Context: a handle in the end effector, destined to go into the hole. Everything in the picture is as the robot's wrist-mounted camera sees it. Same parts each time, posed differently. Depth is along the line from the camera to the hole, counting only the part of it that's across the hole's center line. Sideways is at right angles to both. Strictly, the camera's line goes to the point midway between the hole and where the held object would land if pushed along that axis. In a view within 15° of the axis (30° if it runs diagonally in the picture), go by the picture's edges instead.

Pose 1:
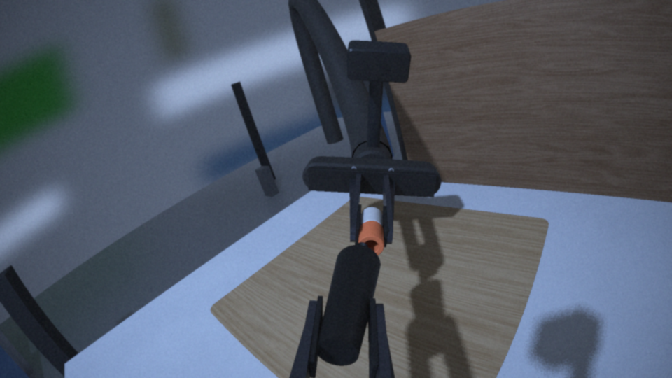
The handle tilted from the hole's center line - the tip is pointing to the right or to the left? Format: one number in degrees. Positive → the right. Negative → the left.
4.1
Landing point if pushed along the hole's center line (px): [361, 247]

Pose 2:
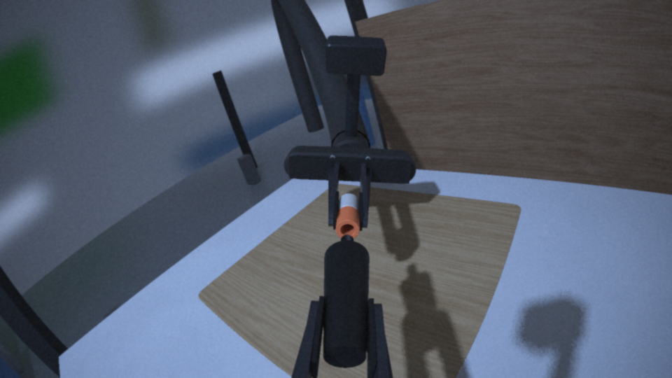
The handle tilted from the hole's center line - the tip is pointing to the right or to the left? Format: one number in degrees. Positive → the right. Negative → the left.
-0.9
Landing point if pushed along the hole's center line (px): [347, 224]

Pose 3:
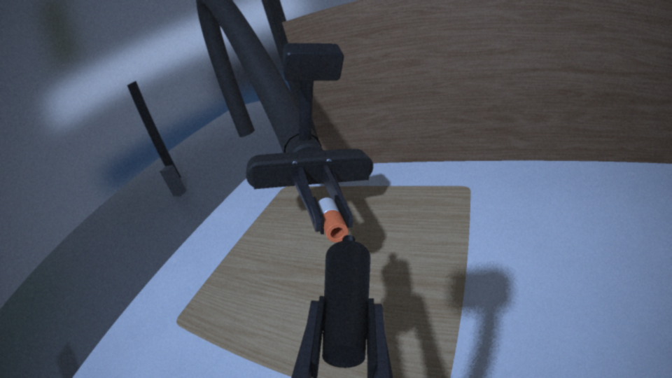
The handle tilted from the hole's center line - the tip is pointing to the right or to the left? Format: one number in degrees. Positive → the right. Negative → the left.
15.2
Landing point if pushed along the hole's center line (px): [338, 217]

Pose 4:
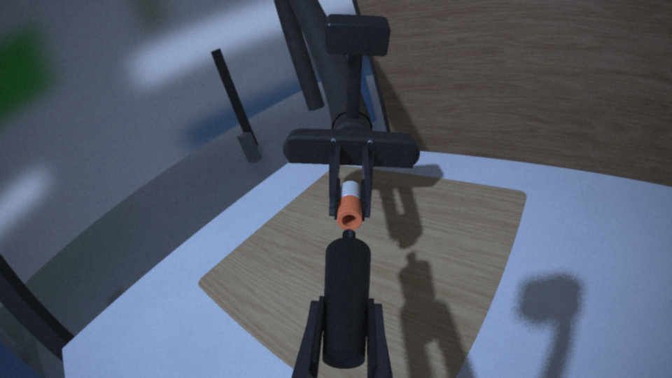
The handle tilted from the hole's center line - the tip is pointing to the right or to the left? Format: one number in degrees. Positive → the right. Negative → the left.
0.0
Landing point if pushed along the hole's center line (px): [349, 220]

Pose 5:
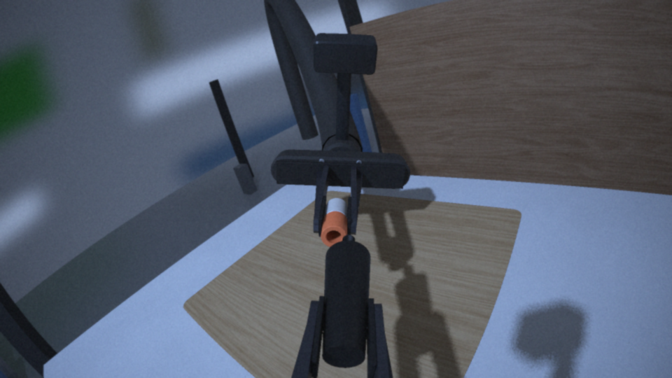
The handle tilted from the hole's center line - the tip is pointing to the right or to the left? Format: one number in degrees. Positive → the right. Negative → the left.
0.5
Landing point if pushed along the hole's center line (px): [348, 238]

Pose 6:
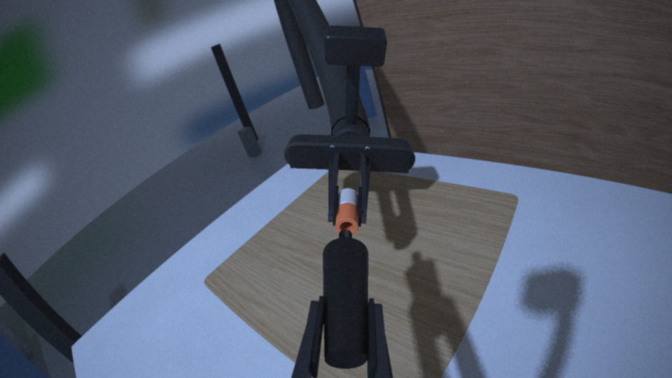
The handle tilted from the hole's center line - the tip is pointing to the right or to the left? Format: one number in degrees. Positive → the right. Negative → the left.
-2.1
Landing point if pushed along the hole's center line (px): [346, 211]

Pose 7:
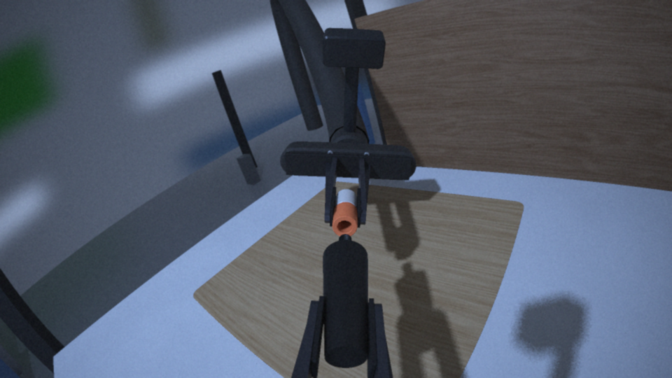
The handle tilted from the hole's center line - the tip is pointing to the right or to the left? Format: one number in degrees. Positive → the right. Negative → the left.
-2.1
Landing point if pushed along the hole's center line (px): [345, 229]

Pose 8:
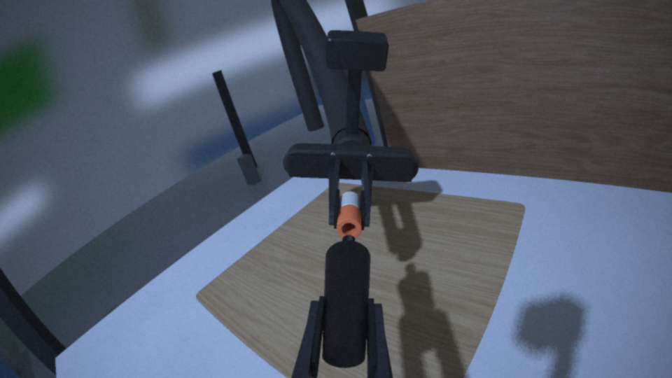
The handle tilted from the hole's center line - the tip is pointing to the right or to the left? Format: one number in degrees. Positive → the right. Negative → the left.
0.0
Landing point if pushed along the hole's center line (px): [349, 229]
